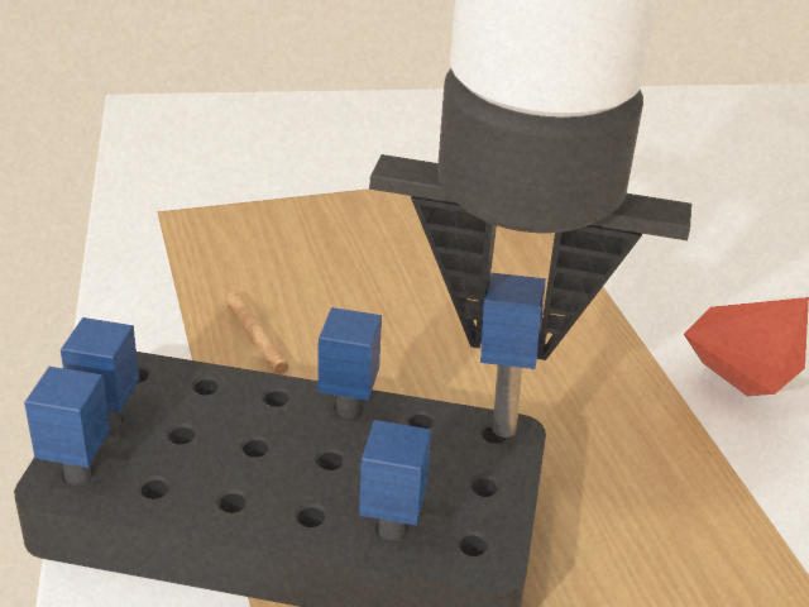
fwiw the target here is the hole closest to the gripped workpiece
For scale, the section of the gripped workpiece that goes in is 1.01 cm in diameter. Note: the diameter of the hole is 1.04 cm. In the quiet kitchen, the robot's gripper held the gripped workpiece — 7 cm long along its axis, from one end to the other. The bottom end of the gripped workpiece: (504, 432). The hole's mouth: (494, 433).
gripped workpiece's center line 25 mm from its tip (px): (508, 383)
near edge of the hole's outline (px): (493, 441)
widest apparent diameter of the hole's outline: 25 px
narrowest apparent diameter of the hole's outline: 17 px
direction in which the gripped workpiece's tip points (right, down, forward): [-0.02, 0.84, 0.54]
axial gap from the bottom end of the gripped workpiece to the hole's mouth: 5 mm
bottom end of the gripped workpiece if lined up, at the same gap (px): (495, 423)
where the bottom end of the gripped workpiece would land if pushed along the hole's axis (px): (503, 441)
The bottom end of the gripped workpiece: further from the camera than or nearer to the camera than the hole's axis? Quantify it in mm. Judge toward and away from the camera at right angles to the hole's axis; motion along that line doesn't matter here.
4 mm nearer
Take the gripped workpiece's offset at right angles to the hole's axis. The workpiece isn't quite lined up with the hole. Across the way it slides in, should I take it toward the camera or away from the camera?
away
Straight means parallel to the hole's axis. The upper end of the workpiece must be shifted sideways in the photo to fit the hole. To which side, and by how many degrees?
Right, 2.6°
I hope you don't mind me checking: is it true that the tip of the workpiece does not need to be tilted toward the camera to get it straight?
Yes
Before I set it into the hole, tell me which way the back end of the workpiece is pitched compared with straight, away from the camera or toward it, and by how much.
Away from the camera by 4.0°
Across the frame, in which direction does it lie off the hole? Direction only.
right
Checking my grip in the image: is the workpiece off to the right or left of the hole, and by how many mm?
Right, 4 mm
